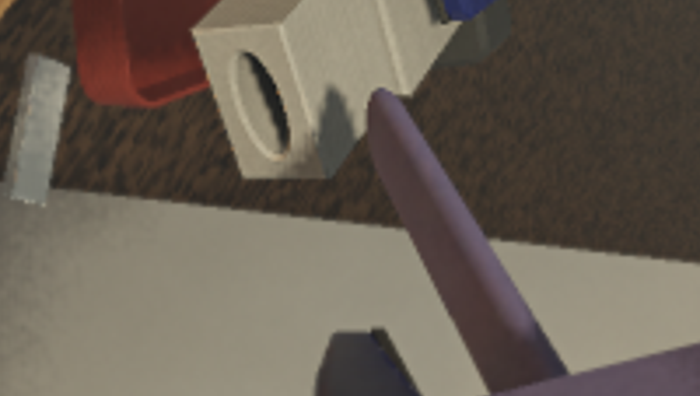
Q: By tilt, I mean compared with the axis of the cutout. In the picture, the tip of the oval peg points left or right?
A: left

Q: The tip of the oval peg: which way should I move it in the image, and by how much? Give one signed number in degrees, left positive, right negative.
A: -21°

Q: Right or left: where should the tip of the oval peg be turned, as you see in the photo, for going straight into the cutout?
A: right

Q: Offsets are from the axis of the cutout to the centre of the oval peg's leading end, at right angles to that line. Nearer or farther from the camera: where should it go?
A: farther

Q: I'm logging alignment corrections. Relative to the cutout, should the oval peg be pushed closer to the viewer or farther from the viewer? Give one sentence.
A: It should be pushed farther from the viewer.

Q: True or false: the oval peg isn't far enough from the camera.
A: True

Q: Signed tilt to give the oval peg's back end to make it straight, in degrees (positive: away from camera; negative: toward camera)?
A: +28°

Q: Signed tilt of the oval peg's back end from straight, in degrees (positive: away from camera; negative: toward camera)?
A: -28°

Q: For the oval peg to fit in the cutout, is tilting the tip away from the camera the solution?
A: No

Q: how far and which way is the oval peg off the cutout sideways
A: 14.4 mm right

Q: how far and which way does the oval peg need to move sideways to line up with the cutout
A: 14.4 mm left
